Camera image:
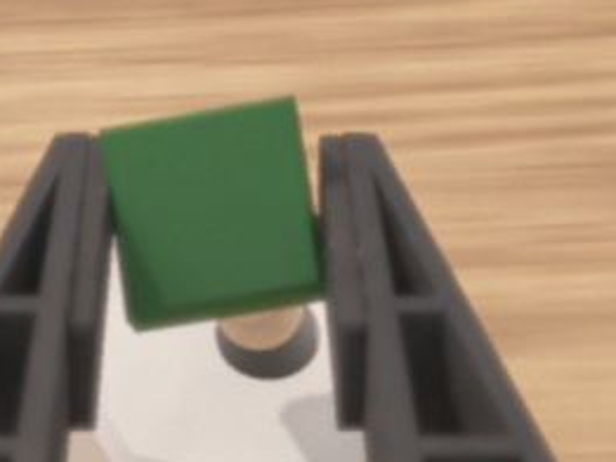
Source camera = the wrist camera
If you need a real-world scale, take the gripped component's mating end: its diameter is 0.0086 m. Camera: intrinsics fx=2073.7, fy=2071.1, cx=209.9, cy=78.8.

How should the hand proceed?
Swing the gripped component's top 6° to the right and 21° further from the camera, pivoting on its tip. Shift the gripped component 0.9 mm to the right and 1.3 mm further from the camera. Then guide it straight in.
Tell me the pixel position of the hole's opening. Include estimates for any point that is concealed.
(267,334)
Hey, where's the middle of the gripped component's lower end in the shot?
(259,305)
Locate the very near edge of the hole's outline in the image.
(266,380)
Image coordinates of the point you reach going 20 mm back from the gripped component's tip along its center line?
(239,263)
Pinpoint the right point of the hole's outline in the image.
(321,336)
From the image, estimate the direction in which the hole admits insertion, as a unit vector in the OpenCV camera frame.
[0.00, 0.61, 0.79]
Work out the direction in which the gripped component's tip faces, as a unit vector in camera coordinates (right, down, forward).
[0.11, 0.29, 0.95]
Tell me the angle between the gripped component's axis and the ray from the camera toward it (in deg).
12
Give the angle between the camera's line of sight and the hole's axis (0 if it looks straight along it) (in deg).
31
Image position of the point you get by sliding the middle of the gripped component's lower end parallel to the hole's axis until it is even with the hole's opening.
(258,344)
